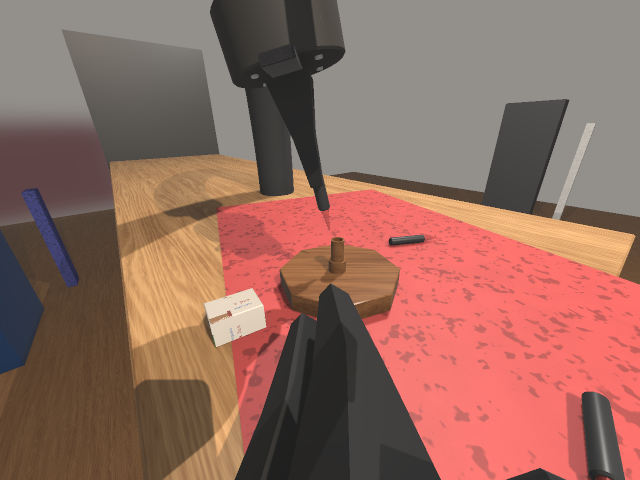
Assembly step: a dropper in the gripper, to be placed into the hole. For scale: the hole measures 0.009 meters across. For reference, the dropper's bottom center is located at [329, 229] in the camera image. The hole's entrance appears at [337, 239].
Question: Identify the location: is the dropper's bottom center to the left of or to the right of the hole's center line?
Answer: left
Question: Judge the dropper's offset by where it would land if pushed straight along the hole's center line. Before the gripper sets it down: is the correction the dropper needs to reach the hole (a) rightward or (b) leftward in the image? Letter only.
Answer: a
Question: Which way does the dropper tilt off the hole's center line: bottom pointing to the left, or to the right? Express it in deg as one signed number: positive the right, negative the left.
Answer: 13
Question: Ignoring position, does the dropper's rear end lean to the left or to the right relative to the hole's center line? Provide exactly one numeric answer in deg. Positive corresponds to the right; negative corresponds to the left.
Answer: -13
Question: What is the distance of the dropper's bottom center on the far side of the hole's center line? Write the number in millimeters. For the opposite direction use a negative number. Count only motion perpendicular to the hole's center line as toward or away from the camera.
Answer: 3.4
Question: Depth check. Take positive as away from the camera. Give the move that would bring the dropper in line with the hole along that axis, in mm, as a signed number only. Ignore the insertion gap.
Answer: -3.4
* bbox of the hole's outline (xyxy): [332, 237, 342, 241]
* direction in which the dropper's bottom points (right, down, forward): [0.24, 0.89, 0.39]
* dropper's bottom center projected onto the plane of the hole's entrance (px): [329, 237]
